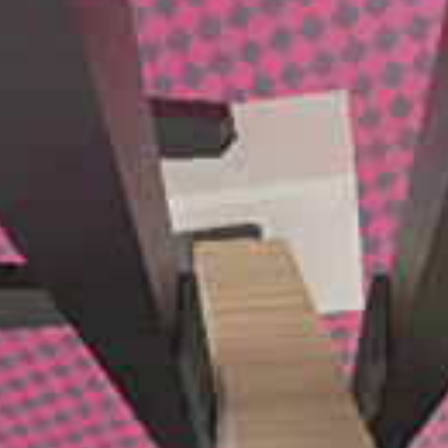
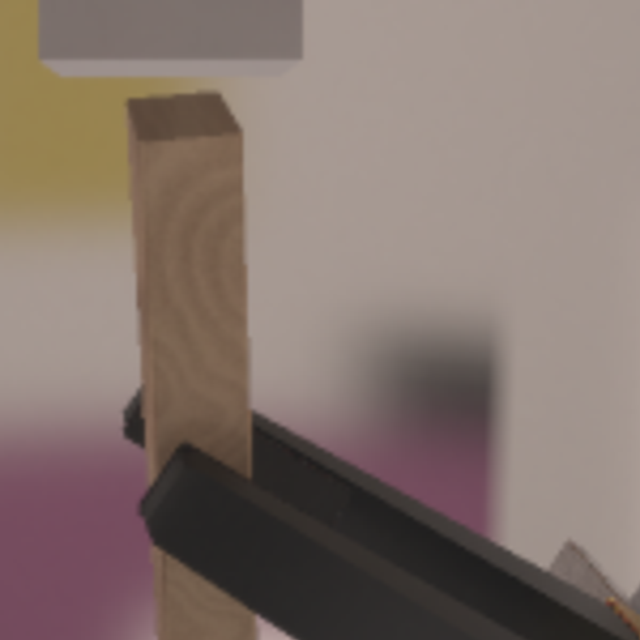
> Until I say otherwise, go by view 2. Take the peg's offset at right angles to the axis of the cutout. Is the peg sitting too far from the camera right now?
Yes
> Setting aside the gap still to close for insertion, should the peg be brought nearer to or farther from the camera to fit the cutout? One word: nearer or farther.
nearer
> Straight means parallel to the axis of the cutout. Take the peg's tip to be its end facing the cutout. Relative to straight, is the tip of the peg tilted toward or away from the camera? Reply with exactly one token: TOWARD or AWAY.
TOWARD
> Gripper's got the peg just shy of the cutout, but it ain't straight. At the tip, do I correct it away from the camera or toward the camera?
Away
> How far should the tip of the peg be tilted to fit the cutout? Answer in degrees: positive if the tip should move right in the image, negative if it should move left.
+3°
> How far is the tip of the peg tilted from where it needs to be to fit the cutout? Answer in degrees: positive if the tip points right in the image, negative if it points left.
-3°
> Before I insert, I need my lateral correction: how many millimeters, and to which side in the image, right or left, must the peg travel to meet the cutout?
1.5 mm, left
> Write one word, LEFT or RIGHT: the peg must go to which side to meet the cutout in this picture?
LEFT
